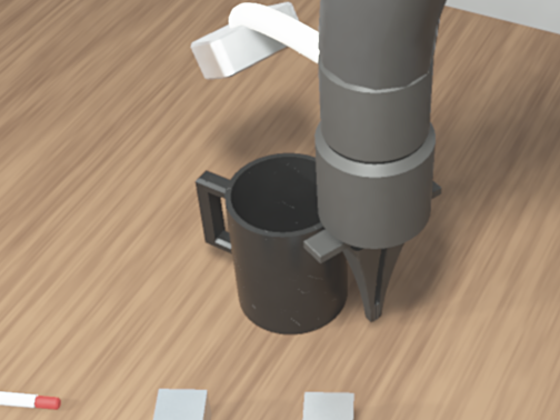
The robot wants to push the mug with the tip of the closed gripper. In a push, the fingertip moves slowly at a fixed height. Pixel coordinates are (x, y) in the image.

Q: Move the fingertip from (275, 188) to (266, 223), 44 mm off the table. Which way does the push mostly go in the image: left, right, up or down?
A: down

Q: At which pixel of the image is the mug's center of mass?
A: (281, 248)

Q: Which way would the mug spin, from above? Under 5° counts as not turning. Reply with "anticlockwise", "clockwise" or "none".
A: anticlockwise
